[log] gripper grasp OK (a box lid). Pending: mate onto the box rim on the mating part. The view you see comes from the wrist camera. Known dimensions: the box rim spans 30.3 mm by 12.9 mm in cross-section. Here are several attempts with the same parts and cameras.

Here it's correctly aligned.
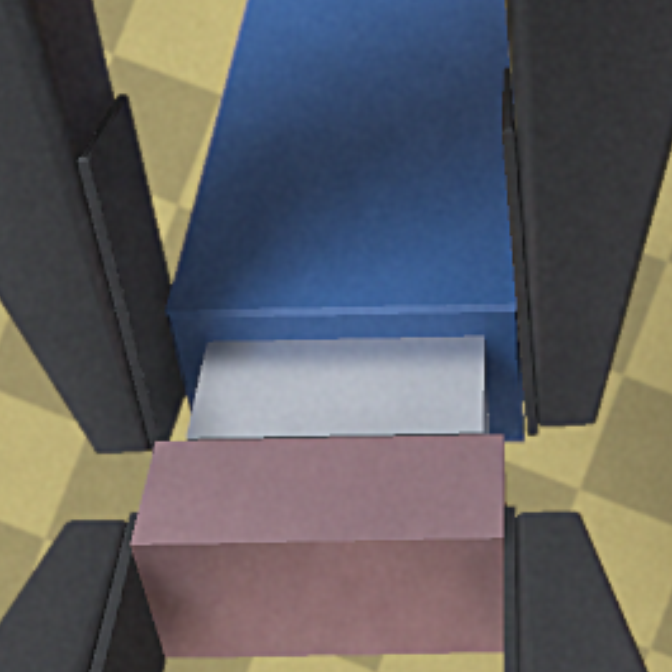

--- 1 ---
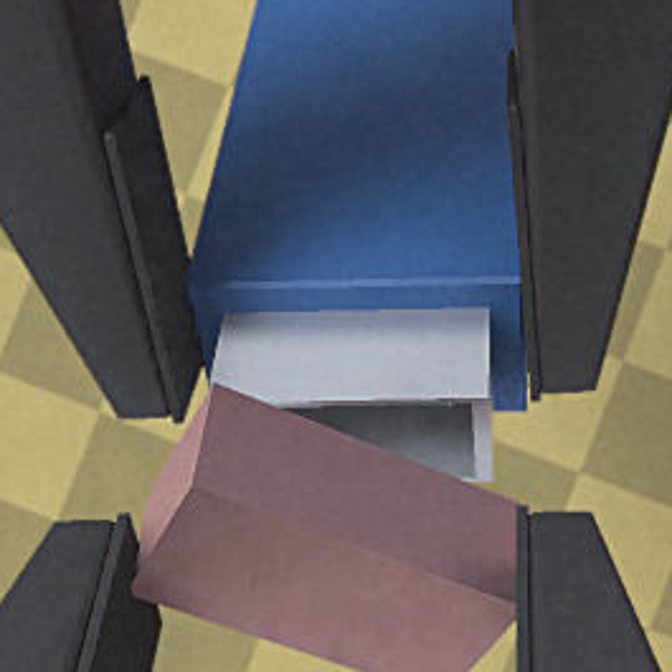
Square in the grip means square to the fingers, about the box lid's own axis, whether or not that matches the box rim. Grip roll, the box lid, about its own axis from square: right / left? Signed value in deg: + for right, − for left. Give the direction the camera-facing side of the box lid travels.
31
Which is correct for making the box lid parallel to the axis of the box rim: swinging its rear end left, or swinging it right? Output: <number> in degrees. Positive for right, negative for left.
0
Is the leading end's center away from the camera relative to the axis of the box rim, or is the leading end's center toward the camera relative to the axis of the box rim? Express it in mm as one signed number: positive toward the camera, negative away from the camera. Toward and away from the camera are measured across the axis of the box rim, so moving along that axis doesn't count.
2.3
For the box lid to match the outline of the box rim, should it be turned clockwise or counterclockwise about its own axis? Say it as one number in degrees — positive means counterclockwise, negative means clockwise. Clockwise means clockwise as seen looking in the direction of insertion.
31
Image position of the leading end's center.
(339, 495)

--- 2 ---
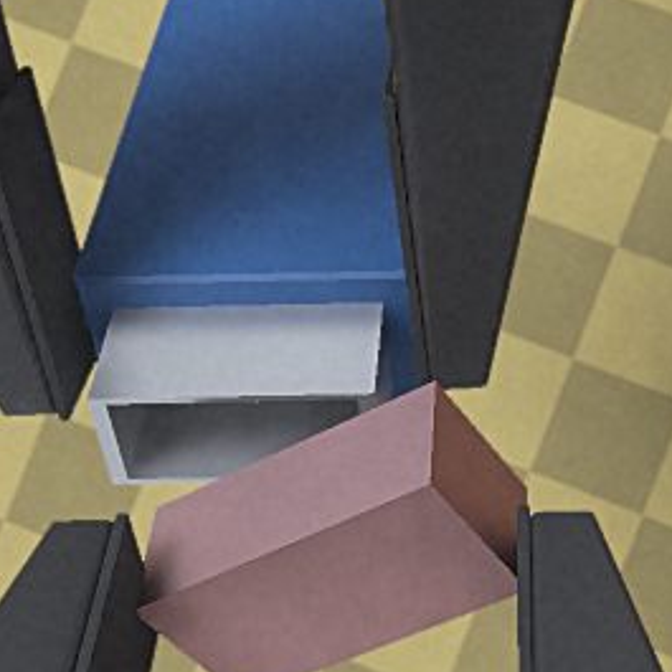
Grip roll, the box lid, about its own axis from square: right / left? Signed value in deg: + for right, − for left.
-29
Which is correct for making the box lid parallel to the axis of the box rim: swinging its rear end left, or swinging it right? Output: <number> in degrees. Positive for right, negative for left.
0
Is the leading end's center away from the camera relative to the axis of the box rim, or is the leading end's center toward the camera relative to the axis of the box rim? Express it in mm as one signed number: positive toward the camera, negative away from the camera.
2.9
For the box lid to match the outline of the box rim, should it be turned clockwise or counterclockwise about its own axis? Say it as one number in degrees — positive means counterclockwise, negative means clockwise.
-29
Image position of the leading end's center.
(340, 495)

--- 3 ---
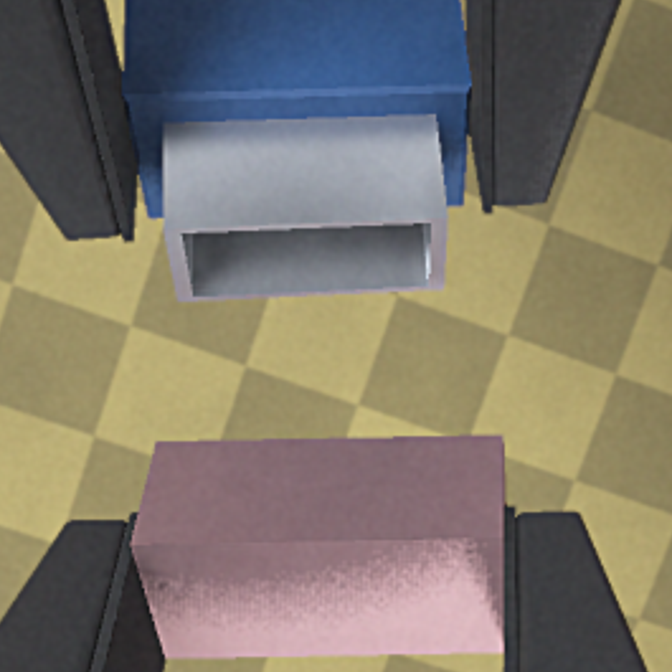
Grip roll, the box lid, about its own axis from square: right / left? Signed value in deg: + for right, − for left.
0
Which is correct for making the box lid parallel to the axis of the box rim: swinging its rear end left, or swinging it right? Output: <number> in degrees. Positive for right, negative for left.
7
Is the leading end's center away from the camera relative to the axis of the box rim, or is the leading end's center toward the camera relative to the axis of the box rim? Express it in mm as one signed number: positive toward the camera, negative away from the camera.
-3.9
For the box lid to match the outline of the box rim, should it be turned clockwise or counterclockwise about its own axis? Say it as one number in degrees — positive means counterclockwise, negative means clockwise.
-5
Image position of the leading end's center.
(339, 495)

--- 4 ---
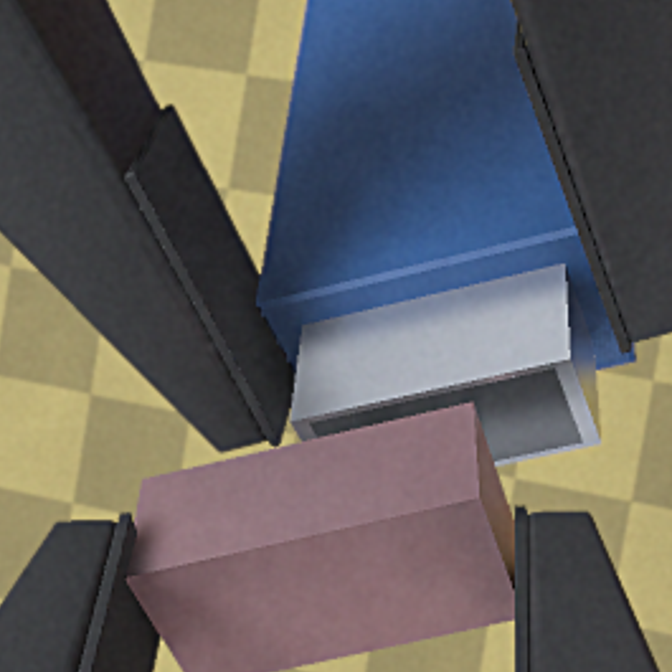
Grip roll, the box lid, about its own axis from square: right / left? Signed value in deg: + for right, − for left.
-12
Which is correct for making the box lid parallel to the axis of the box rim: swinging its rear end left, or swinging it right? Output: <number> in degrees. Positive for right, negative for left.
-3
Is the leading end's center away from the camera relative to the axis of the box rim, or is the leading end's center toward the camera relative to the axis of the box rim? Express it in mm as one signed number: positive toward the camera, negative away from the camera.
-4.6
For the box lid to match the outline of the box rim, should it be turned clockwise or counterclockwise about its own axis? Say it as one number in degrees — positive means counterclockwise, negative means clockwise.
3
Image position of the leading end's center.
(333, 498)
